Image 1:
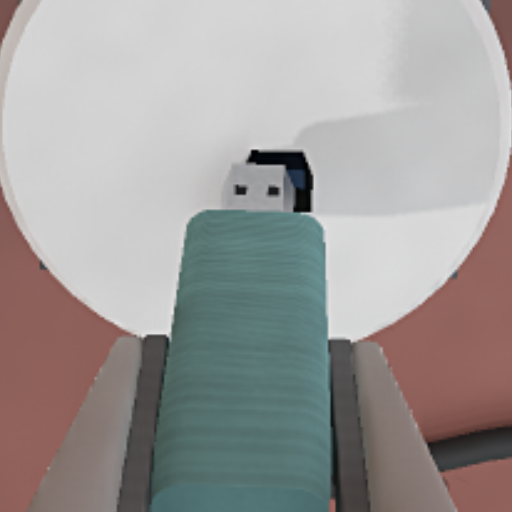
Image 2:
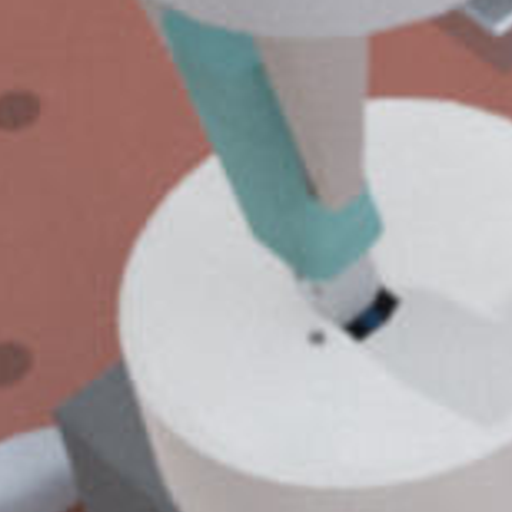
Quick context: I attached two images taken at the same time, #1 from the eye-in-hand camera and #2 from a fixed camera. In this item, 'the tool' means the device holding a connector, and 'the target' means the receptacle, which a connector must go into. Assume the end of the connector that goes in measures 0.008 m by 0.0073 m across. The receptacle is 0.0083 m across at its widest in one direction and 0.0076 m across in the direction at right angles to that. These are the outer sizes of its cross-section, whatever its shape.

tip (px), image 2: [343, 291]
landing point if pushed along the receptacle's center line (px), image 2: [345, 299]
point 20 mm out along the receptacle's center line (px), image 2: [335, 194]

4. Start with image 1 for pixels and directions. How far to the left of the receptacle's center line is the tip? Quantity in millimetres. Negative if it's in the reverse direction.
2.1
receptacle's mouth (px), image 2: [360, 306]
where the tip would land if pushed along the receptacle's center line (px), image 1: [258, 185]
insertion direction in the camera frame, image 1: [0.01, -0.47, 0.88]

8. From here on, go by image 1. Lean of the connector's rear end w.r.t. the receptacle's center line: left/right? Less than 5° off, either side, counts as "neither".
neither

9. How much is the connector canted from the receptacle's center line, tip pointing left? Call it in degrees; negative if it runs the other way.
-1
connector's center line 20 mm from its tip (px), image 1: [252, 300]
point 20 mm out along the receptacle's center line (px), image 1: [278, 269]
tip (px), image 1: [258, 191]

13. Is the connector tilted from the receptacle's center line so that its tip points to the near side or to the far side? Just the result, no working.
near side

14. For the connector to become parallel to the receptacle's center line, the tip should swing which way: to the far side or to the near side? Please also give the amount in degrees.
far side, 6°
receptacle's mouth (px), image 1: [276, 181]

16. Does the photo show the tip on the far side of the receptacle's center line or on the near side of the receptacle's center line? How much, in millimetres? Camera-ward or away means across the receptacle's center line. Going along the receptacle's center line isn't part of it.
far side, 0.4 mm
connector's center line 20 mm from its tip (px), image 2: [300, 188]

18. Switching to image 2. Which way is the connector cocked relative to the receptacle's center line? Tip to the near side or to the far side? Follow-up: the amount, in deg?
far side, 2°

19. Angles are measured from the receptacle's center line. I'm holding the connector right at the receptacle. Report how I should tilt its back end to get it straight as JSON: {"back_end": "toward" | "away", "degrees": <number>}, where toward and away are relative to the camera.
{"back_end": "away", "degrees": 2}

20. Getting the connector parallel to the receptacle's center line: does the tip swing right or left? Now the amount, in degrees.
left, 6°

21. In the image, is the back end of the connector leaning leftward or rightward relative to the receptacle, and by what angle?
Leftward, 6°
